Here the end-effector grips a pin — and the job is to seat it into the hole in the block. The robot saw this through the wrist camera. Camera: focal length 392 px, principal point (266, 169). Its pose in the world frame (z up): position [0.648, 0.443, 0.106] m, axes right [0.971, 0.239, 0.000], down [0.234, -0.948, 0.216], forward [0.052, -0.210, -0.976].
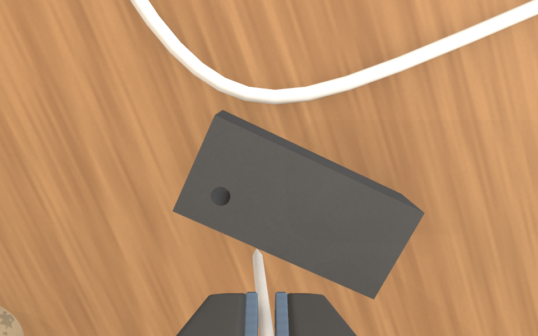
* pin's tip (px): (256, 249)
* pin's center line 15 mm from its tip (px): (261, 286)
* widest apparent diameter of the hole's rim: 20 px
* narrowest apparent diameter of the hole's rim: 19 px
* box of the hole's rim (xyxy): [210, 186, 230, 205]
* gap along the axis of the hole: 0.004 m
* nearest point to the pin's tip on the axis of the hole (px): (218, 201)
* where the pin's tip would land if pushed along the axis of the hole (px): (256, 242)
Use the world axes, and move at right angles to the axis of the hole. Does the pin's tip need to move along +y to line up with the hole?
yes
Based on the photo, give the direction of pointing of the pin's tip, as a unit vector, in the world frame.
[-0.10, 0.07, -0.99]
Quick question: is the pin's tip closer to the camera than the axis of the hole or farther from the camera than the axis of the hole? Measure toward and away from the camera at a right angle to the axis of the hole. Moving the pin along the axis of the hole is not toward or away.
farther
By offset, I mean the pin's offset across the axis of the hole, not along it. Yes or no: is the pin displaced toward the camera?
No
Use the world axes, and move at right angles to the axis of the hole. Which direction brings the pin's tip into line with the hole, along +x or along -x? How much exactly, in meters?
0.011 m -x
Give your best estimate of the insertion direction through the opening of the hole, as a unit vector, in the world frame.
[0.00, 0.00, -1.00]
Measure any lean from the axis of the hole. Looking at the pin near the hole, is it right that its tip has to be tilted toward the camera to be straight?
No
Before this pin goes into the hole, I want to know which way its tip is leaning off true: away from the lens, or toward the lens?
Toward the lens
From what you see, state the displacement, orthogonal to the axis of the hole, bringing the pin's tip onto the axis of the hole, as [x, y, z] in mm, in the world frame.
[-11.1, 9.2, 0.0]
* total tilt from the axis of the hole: 7.0 degrees
